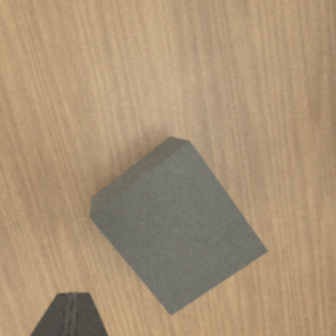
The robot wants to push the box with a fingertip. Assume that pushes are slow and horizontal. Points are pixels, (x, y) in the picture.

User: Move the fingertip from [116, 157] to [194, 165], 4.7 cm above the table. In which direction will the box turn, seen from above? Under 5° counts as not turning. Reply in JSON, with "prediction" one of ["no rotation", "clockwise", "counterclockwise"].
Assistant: {"prediction": "clockwise"}
